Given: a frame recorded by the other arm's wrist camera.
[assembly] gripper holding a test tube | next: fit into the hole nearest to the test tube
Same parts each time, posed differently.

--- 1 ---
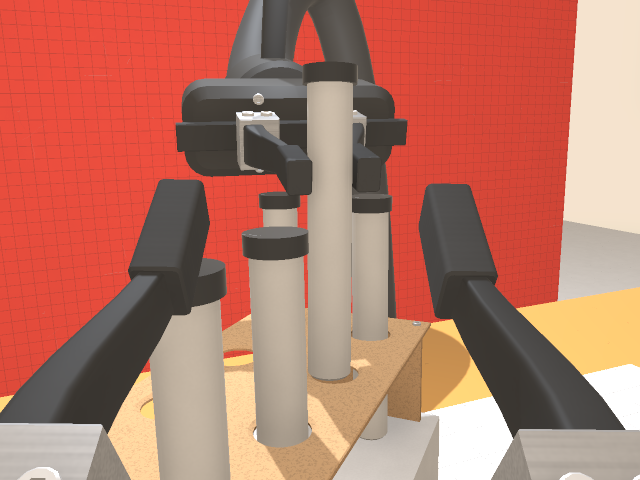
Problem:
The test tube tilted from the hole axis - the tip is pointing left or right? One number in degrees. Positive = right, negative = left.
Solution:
-1
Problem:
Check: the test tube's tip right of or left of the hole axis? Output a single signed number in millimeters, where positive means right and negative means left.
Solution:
-2.0
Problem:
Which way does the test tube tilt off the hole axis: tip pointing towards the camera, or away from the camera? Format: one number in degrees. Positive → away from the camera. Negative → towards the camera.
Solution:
-2
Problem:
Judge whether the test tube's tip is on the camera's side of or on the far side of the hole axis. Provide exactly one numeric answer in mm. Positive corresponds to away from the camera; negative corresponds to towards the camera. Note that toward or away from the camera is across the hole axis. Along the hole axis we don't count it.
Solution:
-2.9

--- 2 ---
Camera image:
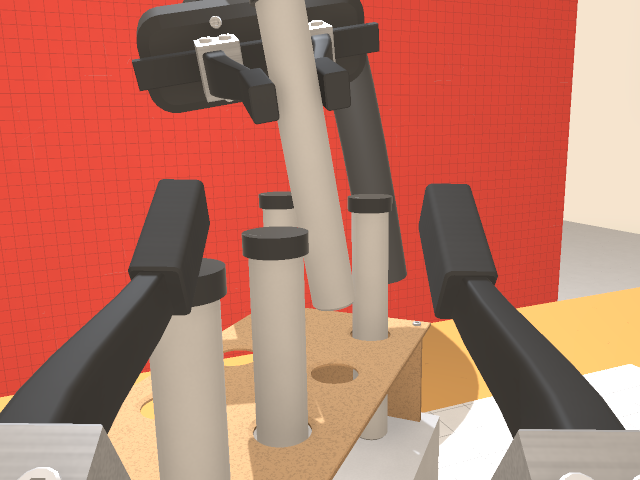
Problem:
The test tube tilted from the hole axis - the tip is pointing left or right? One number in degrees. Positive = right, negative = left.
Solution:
9
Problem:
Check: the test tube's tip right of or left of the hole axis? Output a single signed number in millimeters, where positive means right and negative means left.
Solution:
0.4
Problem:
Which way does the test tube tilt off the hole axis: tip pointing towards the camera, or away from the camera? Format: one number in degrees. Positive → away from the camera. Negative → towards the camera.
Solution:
2
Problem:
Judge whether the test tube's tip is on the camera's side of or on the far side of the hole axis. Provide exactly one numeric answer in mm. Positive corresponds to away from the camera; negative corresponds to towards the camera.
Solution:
-2.7
